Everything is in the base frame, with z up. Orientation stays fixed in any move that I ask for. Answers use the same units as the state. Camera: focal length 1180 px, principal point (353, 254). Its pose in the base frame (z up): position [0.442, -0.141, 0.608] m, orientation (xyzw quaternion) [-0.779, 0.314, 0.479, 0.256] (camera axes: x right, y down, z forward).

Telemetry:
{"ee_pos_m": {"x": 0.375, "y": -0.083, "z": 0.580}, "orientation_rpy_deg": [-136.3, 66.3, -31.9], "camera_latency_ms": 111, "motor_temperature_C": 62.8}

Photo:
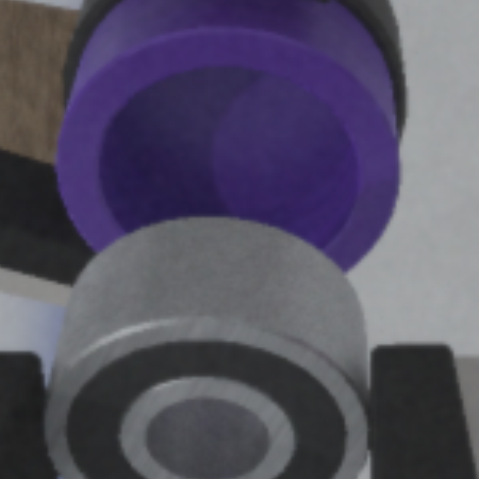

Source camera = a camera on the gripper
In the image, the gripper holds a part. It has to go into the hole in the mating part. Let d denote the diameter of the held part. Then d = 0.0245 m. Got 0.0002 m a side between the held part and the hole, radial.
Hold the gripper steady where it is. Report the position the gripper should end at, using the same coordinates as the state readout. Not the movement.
{"x": 0.375, "y": -0.083, "z": 0.580}

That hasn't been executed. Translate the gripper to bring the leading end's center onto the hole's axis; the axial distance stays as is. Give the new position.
{"x": 0.375, "y": -0.083, "z": 0.580}
